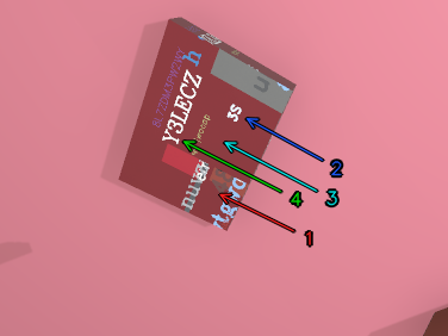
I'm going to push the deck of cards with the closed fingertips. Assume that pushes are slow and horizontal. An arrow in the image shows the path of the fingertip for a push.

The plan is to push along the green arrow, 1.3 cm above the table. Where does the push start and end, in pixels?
From [280, 191] to [184, 141]

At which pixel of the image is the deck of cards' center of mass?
[205, 132]

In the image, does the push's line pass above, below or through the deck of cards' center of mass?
Below it

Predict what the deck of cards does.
It slides, and turns clockwise by about 25° (seen from above).
